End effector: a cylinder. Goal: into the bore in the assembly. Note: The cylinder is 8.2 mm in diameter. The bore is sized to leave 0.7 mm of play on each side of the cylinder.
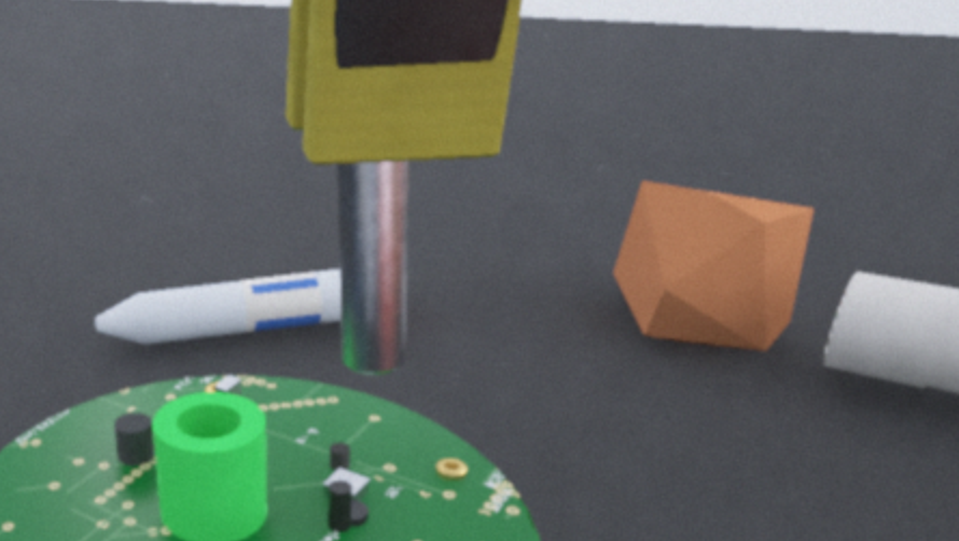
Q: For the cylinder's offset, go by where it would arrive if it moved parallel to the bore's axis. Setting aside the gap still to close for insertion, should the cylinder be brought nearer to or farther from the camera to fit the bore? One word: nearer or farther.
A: farther
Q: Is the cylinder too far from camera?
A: No
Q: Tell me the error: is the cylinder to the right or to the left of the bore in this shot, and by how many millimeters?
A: To the right, 23 millimeters
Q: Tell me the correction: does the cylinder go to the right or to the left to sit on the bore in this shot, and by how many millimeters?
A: To the left, 23 millimeters
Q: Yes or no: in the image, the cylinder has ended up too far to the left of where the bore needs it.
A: No
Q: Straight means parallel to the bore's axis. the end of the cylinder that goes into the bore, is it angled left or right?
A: right
